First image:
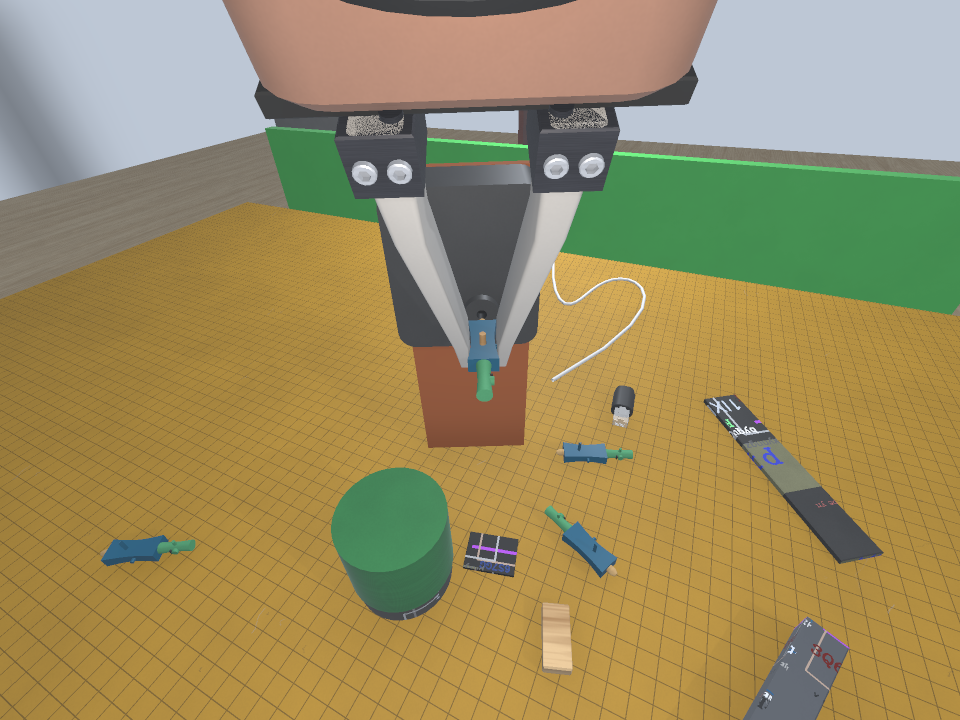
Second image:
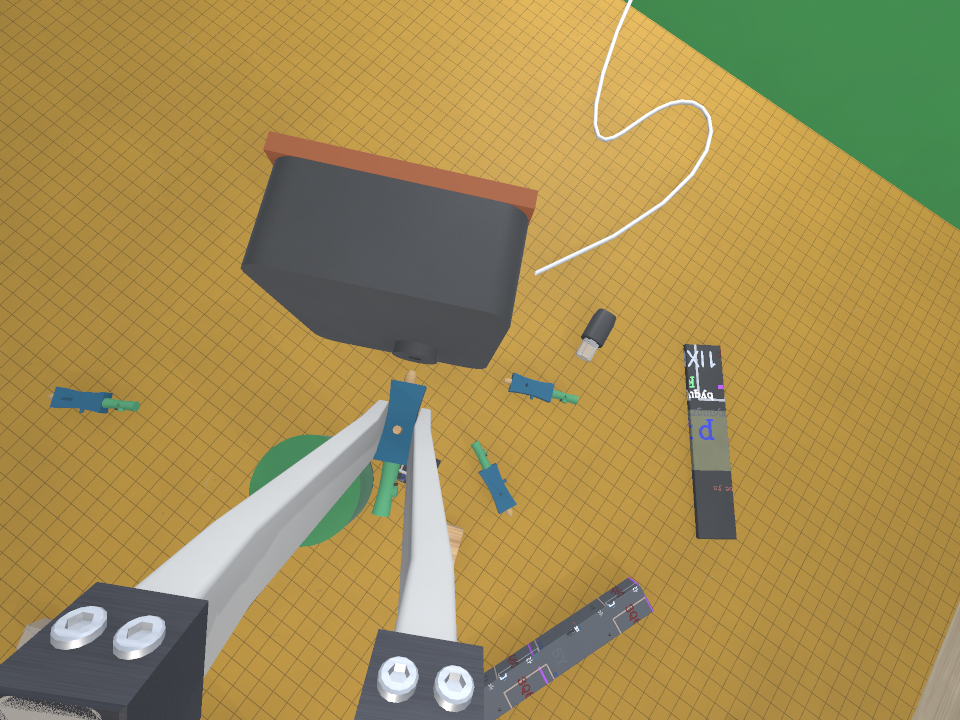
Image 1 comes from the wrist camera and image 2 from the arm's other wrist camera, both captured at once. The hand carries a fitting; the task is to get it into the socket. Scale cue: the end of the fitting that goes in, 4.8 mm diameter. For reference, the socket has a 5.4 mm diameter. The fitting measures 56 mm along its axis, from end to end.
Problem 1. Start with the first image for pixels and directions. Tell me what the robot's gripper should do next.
It's lined up and straight, so push it straight in.
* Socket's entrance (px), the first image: (481, 314)
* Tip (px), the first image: (482, 320)
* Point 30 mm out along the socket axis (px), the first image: (482, 349)
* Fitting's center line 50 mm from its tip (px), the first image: (484, 385)
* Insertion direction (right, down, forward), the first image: [-0.01, -0.62, 0.78]
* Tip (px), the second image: (412, 370)
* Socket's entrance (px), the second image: (414, 358)
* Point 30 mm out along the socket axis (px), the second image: (398, 431)
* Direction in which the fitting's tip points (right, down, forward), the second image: [0.18, -0.96, 0.20]
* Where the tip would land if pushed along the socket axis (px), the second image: (414, 358)
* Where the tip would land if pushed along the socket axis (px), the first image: (481, 314)

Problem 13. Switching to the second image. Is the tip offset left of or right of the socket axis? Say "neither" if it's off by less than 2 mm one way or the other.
neither
